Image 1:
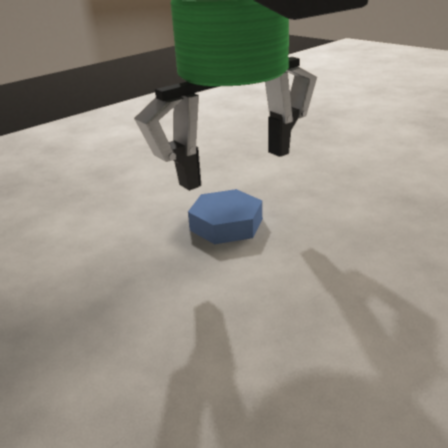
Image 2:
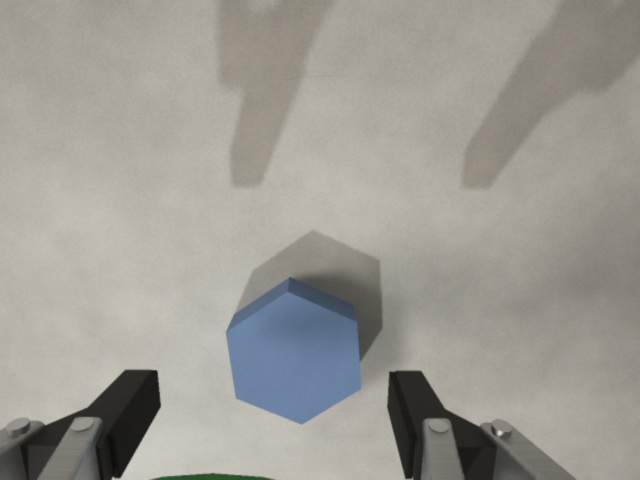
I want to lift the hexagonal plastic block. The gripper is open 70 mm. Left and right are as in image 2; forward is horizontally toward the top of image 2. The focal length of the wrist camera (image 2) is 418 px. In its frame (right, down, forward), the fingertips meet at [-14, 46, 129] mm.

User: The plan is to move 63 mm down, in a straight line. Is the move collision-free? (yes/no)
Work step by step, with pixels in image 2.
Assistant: Path of the gripper's tip: [274, 388] to [288, 305]
Height above the table: 49 mm to -14 mm
After 50 mm, a finger hits the table at [371, 332].
Answer: no
